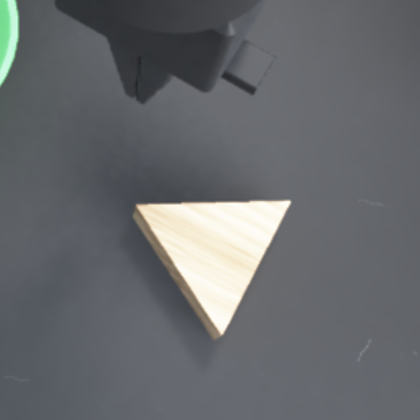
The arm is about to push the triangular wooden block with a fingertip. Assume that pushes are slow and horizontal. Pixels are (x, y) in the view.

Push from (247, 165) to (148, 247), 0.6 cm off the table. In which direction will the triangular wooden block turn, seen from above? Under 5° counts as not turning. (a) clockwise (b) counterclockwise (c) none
b

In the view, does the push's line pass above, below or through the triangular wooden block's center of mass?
Above it

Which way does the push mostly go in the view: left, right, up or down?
left
